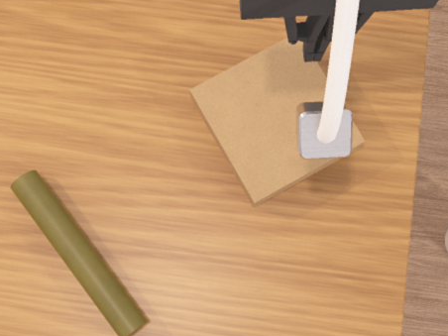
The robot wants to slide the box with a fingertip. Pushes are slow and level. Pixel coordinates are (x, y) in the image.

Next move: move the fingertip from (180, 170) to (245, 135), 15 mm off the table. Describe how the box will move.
It slides along with almost no turn.

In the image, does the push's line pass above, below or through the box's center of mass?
Through it
